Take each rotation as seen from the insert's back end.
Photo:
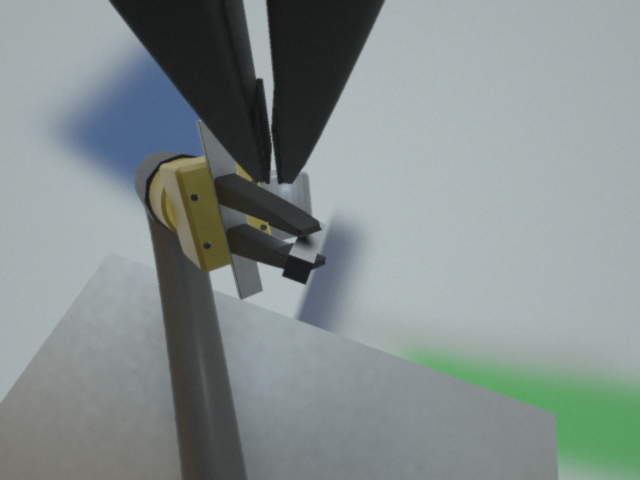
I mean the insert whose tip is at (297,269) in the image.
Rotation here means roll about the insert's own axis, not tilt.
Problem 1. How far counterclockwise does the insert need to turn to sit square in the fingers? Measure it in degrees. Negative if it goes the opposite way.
-26.9
